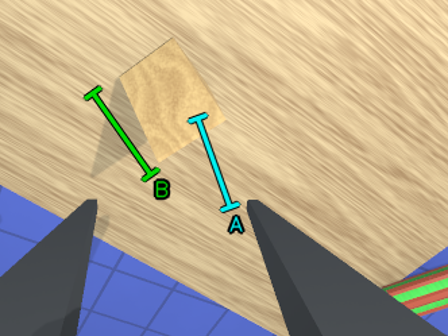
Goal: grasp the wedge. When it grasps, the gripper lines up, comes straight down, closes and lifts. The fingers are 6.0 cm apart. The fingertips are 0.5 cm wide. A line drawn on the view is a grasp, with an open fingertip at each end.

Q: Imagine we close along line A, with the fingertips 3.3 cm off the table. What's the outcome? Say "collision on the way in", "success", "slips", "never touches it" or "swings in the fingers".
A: collision on the way in
